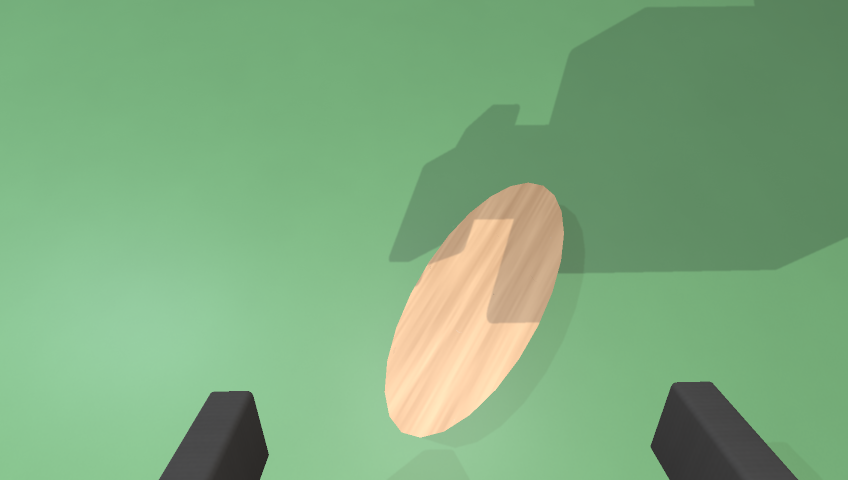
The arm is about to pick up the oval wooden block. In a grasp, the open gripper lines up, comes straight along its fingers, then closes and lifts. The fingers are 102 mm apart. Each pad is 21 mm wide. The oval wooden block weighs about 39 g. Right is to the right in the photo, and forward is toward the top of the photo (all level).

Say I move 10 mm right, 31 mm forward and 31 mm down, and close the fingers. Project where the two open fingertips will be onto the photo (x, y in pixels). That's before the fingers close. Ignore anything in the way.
(336, 329) and (621, 324)

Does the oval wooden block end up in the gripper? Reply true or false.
false

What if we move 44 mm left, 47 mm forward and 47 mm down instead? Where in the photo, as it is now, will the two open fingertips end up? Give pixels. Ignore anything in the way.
(215, 297) and (462, 293)

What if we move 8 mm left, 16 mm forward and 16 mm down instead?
(263, 366) and (592, 359)

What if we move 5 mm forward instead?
(265, 403) and (654, 395)

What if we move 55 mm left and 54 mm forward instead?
(115, 232) and (443, 227)
